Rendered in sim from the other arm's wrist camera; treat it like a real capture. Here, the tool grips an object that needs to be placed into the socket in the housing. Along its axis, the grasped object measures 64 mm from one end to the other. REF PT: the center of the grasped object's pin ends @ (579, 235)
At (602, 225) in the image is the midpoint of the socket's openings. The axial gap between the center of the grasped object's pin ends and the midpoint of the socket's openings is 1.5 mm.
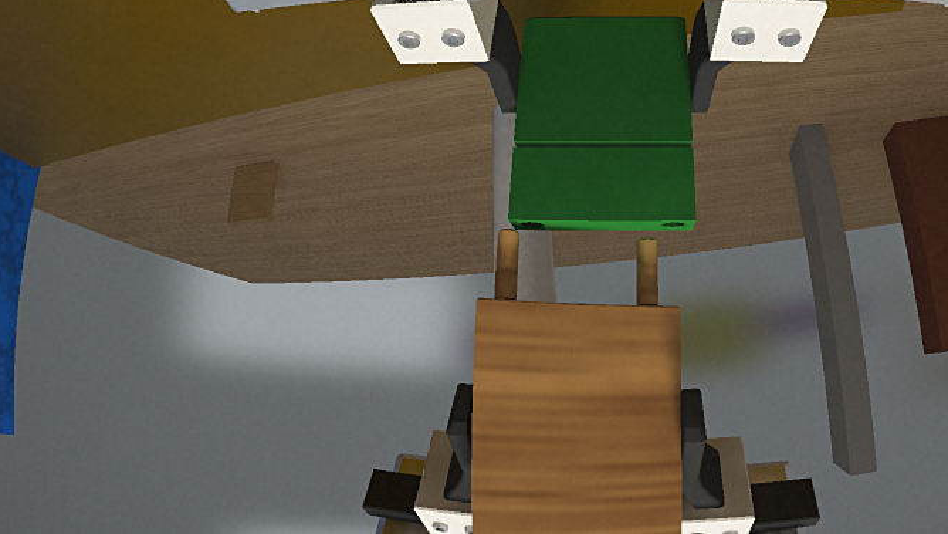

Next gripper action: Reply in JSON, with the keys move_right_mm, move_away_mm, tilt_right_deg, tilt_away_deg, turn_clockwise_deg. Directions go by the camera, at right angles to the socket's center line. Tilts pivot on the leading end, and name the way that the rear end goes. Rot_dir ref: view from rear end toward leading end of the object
{"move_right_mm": 4.8, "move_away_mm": -2.3, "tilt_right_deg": 0, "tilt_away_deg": 0, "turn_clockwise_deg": -13}
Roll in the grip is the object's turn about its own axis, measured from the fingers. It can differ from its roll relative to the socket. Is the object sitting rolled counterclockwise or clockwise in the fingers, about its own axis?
Clockwise
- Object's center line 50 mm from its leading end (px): (576, 477)
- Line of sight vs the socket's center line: 75.3°
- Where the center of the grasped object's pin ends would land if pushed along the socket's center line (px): (579, 228)
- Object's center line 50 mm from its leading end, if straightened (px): (576, 477)
